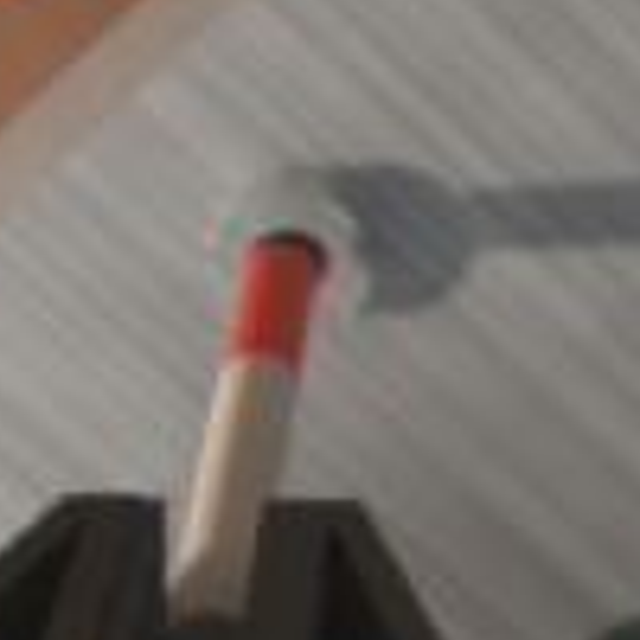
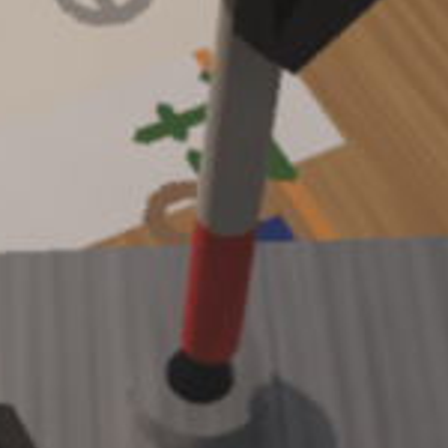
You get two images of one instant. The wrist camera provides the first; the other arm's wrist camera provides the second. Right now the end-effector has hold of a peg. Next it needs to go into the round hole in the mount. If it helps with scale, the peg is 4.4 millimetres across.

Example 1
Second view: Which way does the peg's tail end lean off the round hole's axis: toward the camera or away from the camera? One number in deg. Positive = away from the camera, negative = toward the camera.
1
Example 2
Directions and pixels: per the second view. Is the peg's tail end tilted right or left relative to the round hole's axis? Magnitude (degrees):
right, 1 degree
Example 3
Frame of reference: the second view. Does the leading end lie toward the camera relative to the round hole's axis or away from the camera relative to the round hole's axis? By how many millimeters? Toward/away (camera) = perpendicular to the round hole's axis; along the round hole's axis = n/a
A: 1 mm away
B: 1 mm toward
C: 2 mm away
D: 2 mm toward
A
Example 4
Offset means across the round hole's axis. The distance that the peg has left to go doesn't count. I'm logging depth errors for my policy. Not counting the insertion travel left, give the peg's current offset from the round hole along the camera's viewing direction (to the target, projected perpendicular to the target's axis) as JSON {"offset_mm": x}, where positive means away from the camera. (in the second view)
{"offset_mm": 1}
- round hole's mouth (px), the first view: (288, 266)
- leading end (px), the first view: (280, 274)
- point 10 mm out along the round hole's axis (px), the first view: (274, 342)
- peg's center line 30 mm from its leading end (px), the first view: (233, 521)
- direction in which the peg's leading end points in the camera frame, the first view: [0.00, -0.32, 0.95]
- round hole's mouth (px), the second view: (200, 373)
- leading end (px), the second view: (210, 338)
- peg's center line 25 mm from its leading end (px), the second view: (240, 118)
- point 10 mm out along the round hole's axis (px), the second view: (207, 298)
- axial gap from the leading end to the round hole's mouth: 3 mm
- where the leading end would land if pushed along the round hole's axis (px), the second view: (208, 362)
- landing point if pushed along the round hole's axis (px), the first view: (285, 250)
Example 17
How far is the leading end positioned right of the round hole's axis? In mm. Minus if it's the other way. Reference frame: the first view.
0
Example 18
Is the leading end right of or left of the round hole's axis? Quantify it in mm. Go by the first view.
0 mm
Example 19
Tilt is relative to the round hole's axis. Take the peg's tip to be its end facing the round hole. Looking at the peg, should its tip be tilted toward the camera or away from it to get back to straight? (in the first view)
toward
